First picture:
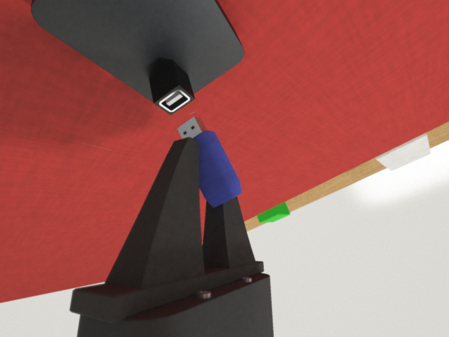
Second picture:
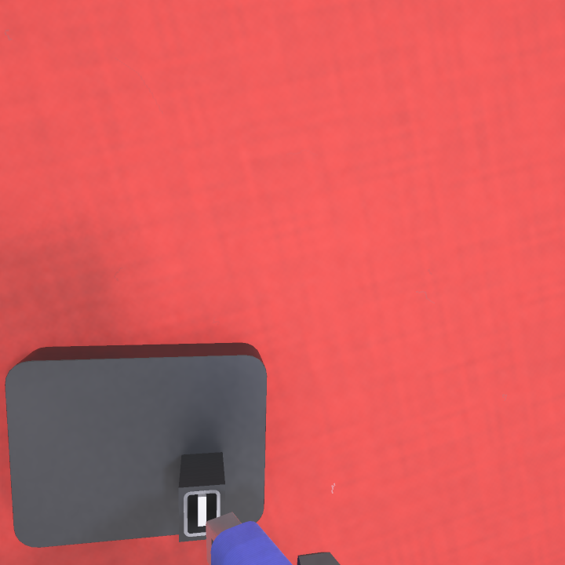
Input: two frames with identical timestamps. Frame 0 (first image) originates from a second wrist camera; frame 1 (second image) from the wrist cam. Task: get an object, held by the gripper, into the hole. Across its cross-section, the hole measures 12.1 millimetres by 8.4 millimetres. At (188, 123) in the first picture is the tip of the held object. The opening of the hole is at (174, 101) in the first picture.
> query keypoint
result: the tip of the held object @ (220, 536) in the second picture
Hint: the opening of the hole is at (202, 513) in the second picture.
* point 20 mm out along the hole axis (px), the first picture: (182, 132)
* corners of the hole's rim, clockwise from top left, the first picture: (160, 103), (178, 90), (188, 99), (171, 111)
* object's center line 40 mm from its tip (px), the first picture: (224, 194)
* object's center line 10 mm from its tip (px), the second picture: (236, 560)
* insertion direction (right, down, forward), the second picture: [-0.17, -0.14, 0.98]
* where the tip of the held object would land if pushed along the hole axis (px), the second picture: (218, 504)
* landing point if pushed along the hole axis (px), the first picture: (183, 103)
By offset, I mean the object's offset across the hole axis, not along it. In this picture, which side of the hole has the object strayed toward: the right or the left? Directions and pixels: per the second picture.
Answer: It has strayed toward the right.
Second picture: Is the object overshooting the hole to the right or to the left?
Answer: right
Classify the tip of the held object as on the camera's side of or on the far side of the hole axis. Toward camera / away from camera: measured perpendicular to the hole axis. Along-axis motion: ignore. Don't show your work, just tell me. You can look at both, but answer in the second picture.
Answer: camera's side
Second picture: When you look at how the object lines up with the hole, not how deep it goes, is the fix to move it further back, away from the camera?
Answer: Yes
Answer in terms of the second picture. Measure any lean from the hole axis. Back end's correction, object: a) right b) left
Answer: b
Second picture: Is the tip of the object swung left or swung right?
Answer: It's swung left.
